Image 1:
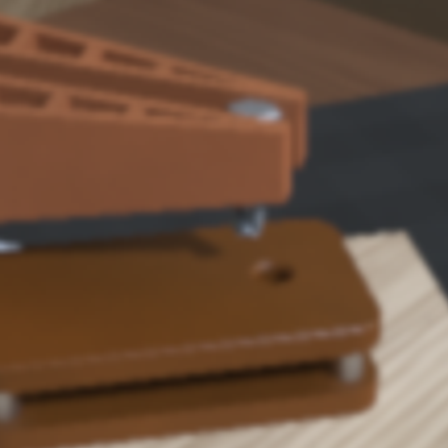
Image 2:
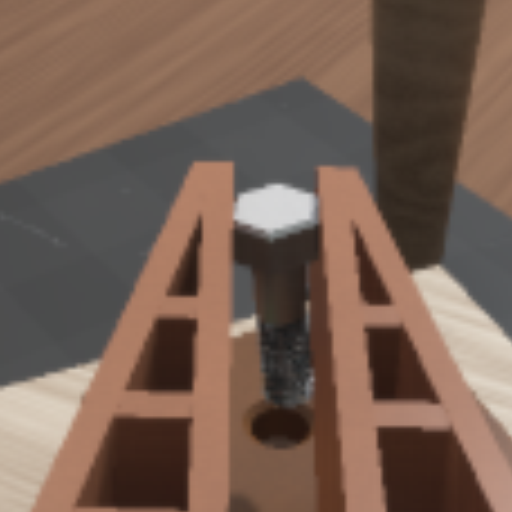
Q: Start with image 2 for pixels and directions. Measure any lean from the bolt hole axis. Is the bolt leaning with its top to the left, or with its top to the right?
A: Top to the left
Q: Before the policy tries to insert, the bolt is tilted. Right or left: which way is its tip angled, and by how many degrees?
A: Right, 5 degrees
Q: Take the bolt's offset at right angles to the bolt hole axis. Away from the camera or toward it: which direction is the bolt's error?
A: Toward the camera.
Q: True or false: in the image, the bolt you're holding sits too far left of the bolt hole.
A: False
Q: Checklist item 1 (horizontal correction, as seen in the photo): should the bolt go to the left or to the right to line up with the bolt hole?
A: Left
